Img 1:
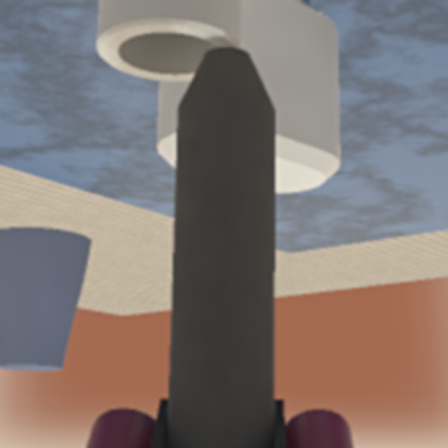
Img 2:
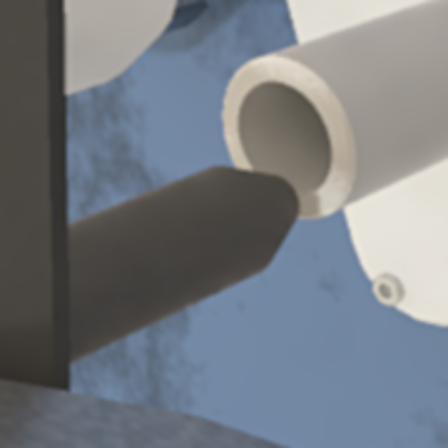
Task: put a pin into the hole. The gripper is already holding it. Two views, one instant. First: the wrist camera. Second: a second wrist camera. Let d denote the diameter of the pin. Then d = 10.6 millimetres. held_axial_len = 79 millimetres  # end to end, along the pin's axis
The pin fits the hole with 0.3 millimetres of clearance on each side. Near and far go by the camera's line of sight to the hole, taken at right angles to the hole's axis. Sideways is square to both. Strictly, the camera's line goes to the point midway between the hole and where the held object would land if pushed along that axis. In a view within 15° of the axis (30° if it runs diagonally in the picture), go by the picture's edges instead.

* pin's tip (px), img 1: [227, 56]
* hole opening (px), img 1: [169, 54]
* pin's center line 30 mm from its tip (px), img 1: [222, 331]
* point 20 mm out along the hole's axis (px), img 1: [163, 233]
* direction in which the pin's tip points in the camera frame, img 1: [0.00, -0.96, 0.26]
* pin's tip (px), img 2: [278, 199]
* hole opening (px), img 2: [283, 139]
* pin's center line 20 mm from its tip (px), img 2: [122, 268]
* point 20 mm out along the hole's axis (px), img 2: [123, 203]
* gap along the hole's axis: 0.1 mm
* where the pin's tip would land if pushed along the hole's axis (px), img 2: [280, 199]
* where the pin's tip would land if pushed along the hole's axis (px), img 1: [227, 55]

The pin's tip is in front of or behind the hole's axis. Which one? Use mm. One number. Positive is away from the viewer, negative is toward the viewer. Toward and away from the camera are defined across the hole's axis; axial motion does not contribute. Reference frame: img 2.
3.8

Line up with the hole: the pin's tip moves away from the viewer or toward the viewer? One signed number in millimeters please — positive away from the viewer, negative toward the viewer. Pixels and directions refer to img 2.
-3.8

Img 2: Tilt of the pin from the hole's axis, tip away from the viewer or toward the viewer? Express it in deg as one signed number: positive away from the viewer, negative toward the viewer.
0

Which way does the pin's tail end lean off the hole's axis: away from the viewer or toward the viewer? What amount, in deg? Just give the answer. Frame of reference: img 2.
0°
